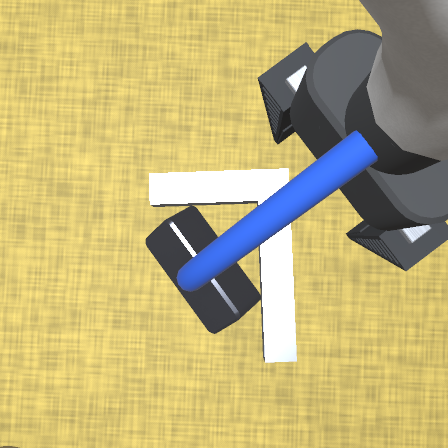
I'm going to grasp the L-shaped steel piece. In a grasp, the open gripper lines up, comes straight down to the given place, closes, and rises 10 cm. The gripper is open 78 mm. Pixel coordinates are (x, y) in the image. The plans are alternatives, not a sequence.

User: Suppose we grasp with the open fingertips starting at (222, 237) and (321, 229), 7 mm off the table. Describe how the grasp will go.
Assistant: It's held firmly, and lifts cleanly.

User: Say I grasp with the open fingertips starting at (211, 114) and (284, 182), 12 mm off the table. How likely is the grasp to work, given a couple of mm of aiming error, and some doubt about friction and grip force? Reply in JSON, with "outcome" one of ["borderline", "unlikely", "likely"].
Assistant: {"outcome": "unlikely"}

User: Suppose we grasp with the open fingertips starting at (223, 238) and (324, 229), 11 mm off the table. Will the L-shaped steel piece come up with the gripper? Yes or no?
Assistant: Yes

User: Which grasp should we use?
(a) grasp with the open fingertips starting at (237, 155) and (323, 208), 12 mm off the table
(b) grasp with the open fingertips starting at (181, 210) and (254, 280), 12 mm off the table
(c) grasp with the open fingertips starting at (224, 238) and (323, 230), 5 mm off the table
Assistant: (c)

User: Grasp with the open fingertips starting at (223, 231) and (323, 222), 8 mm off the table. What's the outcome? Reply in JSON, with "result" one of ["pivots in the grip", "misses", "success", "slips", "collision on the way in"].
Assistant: {"result": "success"}
